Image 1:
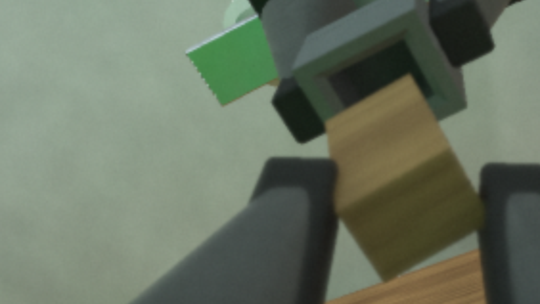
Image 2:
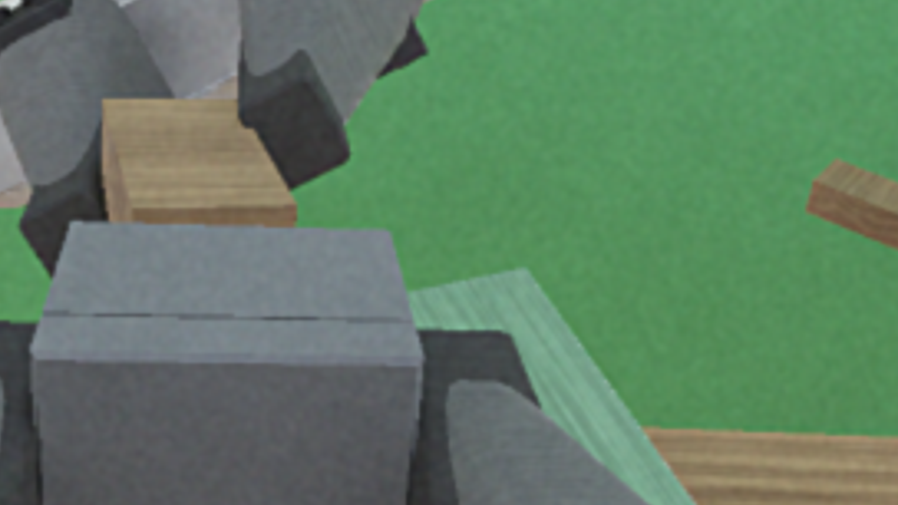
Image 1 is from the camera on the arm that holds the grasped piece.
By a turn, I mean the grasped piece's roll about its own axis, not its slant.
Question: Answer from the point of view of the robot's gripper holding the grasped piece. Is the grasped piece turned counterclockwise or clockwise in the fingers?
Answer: Counterclockwise

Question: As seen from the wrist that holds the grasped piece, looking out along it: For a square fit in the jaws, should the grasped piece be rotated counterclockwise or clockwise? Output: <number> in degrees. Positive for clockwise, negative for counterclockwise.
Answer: 31
